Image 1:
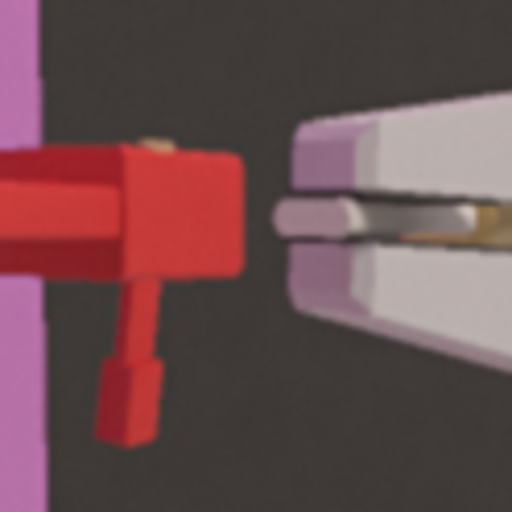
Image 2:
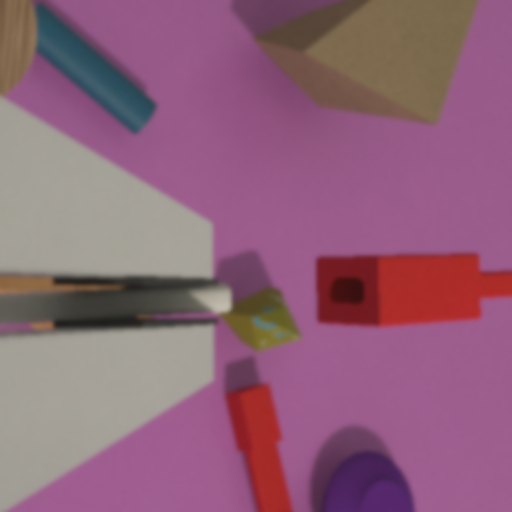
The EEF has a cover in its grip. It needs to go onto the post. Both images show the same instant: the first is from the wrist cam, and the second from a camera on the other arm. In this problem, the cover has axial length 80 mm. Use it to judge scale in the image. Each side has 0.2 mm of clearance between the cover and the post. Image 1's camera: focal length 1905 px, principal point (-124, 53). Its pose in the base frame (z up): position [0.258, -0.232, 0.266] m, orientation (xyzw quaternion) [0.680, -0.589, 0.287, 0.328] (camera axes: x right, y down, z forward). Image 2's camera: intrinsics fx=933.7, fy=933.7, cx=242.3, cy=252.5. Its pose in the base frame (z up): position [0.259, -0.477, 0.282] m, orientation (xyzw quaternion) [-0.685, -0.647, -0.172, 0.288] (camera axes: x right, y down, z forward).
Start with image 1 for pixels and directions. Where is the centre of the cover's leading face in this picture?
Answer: (166, 215)
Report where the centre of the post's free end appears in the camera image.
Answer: (312, 218)
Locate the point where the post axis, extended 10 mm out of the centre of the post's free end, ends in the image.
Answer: (279, 218)
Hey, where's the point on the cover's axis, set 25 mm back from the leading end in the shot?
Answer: (19, 211)
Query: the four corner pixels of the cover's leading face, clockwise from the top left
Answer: (95, 157), (242, 156), (242, 276), (94, 271)
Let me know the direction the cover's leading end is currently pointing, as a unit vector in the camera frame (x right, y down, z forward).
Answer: [0.58, 0.08, 0.81]
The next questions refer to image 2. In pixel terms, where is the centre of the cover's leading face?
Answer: (346, 290)
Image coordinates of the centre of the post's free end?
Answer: (216, 297)
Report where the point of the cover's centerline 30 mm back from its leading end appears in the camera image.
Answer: (482, 284)
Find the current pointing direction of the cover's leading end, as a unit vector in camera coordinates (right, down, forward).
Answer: [-0.81, 0.01, -0.58]
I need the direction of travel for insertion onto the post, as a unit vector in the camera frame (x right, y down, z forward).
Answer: [-0.86, 0.02, -0.51]
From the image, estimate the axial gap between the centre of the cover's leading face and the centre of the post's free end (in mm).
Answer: 24.6 mm
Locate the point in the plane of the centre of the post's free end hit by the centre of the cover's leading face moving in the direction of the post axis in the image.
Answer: (197, 298)
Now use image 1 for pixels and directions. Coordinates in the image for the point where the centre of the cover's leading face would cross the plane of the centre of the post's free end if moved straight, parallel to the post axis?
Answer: (258, 215)
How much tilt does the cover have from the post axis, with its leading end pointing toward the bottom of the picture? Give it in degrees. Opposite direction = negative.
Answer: 0
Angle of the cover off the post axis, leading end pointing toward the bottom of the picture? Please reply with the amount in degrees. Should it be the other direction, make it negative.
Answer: 0
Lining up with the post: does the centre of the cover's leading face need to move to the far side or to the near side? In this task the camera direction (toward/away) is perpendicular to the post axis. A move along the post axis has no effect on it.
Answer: Near side
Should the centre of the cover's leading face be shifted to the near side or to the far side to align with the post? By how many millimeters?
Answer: Near side, 5.4 mm
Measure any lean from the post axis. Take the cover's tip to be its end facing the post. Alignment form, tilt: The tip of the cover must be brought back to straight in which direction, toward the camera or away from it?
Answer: The tip must be brought back 5° away from the camera.
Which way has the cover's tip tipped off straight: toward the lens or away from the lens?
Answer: Toward the lens, by 5°.
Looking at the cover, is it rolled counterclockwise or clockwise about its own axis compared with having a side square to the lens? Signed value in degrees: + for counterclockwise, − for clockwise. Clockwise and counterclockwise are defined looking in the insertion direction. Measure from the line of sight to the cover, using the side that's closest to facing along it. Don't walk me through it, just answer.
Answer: 0
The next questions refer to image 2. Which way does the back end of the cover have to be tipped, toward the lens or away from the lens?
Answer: Toward the lens
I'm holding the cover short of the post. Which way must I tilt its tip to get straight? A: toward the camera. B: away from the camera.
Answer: B
